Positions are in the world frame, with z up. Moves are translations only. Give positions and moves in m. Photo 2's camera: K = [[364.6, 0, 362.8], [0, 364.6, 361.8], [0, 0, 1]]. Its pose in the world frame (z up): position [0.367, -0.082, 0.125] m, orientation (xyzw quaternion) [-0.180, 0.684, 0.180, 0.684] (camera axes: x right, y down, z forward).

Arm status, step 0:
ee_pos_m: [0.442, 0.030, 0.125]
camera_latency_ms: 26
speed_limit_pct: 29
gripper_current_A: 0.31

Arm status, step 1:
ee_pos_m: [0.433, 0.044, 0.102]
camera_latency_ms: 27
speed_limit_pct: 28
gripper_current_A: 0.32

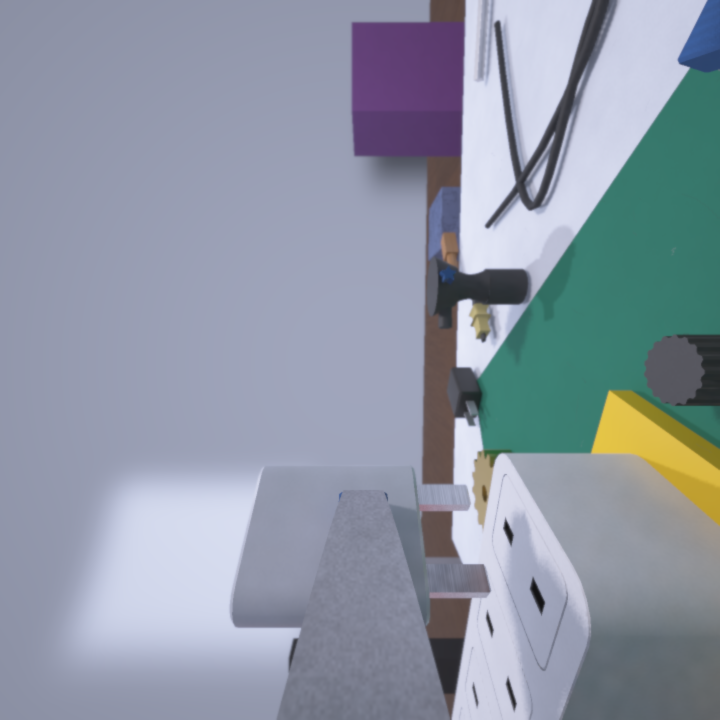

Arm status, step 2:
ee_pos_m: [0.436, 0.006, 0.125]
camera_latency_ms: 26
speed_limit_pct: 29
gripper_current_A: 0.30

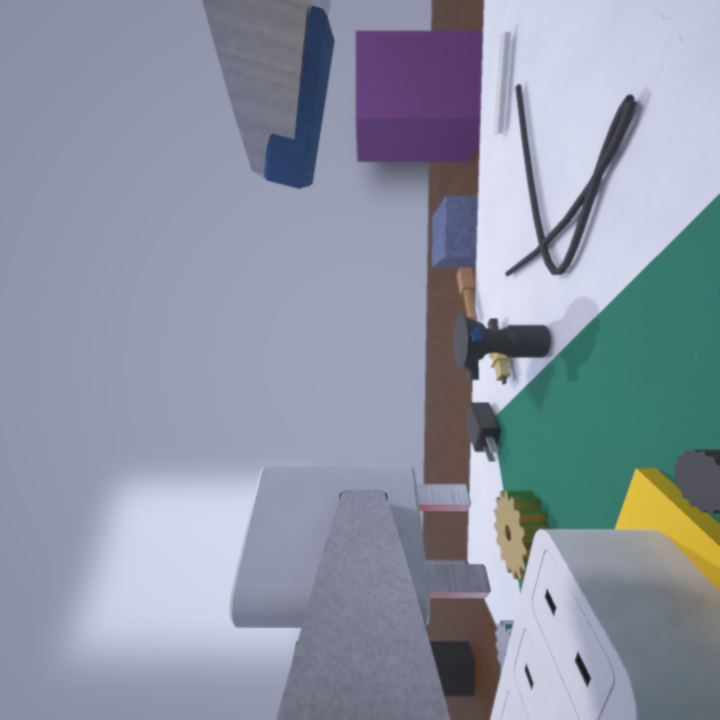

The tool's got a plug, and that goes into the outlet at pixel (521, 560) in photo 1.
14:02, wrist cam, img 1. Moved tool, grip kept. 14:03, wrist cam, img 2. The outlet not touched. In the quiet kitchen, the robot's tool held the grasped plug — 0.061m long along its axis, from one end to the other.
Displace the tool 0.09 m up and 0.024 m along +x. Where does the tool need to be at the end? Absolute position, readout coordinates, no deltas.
[0.460, 0.006, 0.215]
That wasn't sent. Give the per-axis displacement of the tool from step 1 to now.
[0.003, -0.038, 0.023]
